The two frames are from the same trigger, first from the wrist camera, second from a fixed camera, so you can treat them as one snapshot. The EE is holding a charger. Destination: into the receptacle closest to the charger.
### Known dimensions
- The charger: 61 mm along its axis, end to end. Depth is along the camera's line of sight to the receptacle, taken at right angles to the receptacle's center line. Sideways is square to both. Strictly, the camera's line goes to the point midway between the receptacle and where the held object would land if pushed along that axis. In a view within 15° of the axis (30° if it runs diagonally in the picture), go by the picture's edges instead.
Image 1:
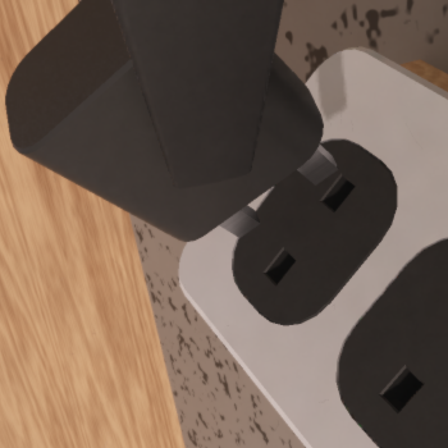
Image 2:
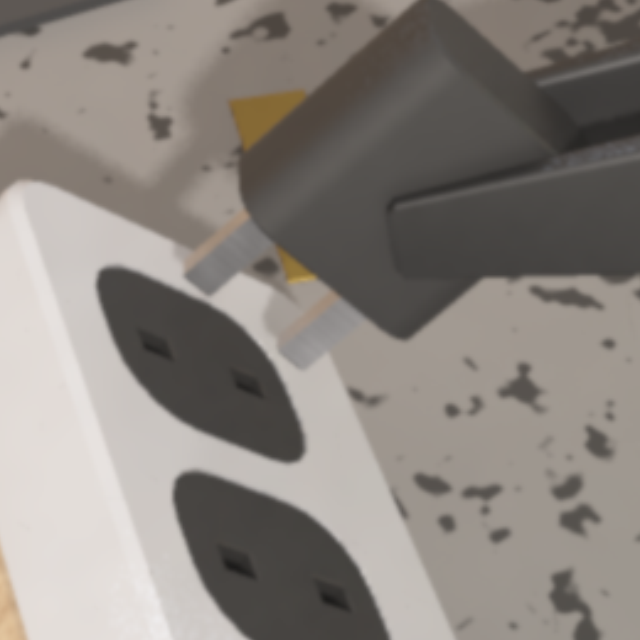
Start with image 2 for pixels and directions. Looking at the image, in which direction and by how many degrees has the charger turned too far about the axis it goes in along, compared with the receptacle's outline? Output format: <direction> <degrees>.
clockwise 20.8

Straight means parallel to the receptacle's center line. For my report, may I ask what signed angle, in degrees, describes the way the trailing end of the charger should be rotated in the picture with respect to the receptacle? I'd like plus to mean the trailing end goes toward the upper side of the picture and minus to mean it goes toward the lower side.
+2.4°

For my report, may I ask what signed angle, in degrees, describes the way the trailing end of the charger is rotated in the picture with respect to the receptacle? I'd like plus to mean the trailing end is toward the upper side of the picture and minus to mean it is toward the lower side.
-2.4°

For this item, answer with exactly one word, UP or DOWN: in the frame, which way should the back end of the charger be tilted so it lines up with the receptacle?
UP

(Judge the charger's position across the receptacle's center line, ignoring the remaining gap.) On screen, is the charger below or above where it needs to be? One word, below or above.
above

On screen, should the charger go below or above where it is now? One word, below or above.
below

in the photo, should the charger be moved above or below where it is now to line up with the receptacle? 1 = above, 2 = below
2

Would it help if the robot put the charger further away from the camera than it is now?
No
